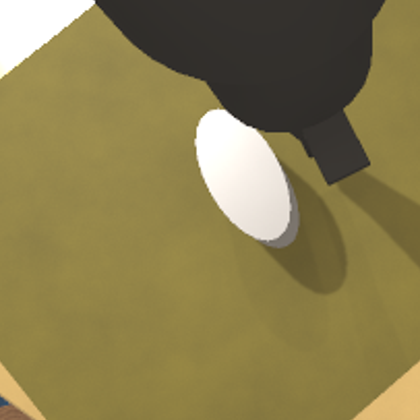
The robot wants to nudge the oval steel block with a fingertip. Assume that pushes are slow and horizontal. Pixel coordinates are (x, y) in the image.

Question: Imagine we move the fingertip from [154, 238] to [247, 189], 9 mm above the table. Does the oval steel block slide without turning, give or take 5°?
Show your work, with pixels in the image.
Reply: In the image, it goes mostly right.
The center of mass is at [250, 182]. Projected to the push's height, it's at [254, 186].
The push's line passes through the center of mass.
Pushing right, through the center of mass, slides it with almost no turn.
Answer: Yes
